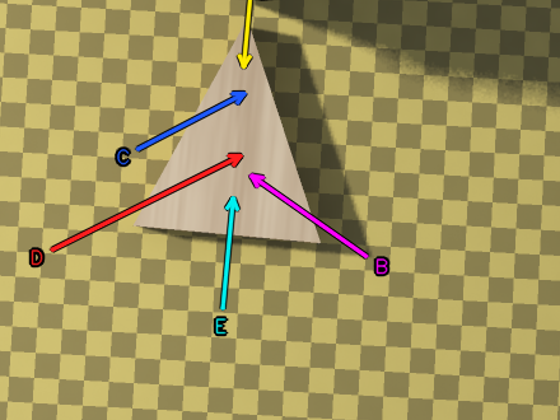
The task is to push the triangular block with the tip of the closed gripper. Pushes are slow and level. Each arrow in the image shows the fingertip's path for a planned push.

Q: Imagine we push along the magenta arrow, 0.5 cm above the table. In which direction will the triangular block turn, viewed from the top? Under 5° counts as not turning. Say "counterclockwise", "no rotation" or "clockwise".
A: clockwise
